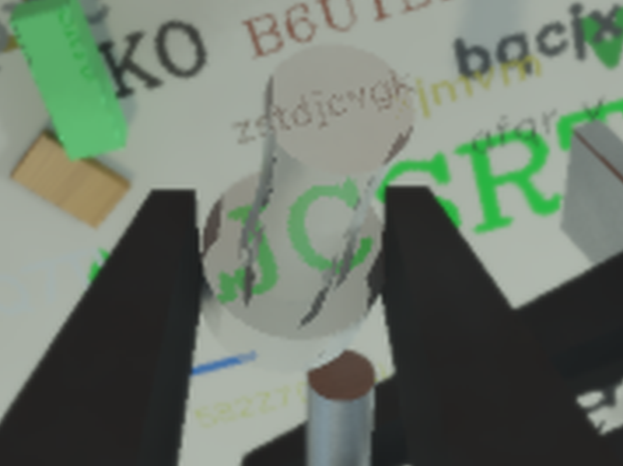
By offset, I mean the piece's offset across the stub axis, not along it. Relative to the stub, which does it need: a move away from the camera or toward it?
away
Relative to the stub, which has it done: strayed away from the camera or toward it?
toward
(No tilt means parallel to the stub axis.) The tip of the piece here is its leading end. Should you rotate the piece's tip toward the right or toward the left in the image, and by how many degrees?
Toward the right, 8°
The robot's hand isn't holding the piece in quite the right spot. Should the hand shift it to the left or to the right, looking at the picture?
It should shift it to the right.
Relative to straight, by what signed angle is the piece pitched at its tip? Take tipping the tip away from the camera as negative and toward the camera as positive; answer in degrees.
-23°
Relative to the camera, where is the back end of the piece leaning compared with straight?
Toward the camera
